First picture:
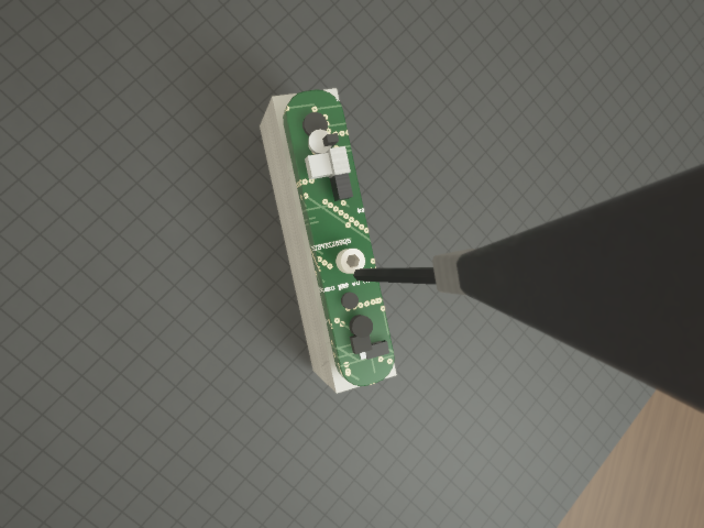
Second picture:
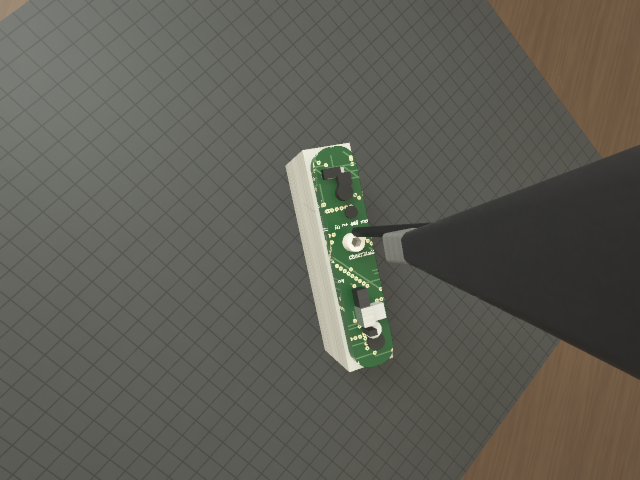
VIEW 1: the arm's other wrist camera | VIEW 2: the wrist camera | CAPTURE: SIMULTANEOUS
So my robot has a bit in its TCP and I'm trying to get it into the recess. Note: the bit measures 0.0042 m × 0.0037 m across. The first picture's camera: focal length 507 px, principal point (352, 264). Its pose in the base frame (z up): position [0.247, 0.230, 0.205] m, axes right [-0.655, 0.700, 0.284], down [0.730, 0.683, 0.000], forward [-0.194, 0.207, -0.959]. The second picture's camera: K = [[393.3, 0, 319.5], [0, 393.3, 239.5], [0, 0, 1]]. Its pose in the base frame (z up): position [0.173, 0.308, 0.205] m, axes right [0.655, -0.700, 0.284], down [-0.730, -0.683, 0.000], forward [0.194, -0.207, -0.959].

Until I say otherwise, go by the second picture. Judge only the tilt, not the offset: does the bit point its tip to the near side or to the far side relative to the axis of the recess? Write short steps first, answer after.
If it were straight, the bit would be seen about 22° from end-on
It's seen about 16° from end-on
Its tail end leans 22 - 16 = 6° to the near side, so its tip points to the far side
Answer: Far side

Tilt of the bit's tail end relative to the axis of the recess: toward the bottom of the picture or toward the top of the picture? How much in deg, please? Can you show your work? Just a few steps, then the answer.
Tip at (356, 231)
30 mm back along its center line: (380, 231)
If it were straight, that would be at (388, 230)
The difference has a component of 1.1 px toward the bottom of the picture
At about 2.95 px/mm, that's 1.1 / 2.95 = 0.4 mm
Its tail end leans asin(0.4 / 30) = 1° that way, so its tip points toward the top of the picture
Answer: 1° down

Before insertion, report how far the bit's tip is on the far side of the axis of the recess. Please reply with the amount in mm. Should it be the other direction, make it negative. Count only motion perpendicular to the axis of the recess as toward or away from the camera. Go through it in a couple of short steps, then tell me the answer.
The second picture: tip at (356, 231), recess at (356, 242)
The first picture: tip at (358, 274), recess at (353, 261)
Let g be the gap along the axis, d the offset away from the second picture's camera, and s the offset downward in the second picture
s ≈ -4.3 mm
In the second picture it looks -0.2 mm out along the axis: 0.37 g + 0.93 d + 0.03 s = -0.2
In the first picture it looks 1.8 mm out along the axis: 0.29 g - 0.96 d = 1.8
Solving: g = 2.6 mm, d = -1.1 mm
Answer: -1.1

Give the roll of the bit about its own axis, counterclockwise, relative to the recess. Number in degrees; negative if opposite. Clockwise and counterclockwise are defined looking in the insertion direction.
-2

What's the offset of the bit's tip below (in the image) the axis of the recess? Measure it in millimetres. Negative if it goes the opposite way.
-4.3

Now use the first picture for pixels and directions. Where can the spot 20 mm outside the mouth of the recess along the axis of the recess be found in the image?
(373, 260)

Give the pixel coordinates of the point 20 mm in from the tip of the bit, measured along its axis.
(387, 275)

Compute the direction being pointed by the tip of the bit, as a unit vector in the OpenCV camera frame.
[-0.38, 0.01, 0.93]

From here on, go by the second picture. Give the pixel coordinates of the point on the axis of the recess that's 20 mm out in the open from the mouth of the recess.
(376, 242)

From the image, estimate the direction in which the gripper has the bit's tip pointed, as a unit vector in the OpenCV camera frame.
[-0.19, -0.01, 0.98]

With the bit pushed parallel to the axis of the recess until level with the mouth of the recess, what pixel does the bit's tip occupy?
(353, 232)

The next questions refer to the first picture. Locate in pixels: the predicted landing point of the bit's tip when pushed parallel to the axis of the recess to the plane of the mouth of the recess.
(356, 274)

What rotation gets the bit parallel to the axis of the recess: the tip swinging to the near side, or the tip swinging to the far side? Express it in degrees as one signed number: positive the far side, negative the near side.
+6

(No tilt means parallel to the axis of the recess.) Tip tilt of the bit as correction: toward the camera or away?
As correction, the tip should be tilted 6° away from the camera.
